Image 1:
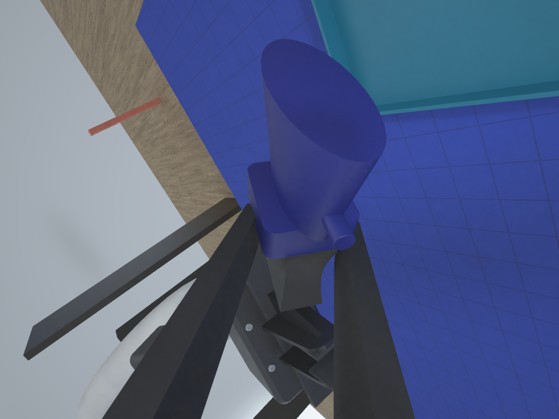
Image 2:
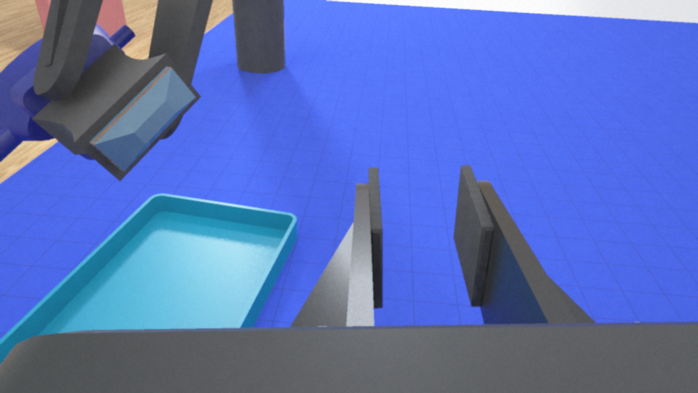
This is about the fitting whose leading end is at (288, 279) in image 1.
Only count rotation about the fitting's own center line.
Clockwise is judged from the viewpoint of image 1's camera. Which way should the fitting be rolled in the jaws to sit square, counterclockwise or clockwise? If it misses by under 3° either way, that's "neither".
Clockwise
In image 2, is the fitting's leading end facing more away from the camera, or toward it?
Toward
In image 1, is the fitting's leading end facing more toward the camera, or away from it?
Away
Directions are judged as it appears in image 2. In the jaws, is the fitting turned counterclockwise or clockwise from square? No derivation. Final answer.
Clockwise
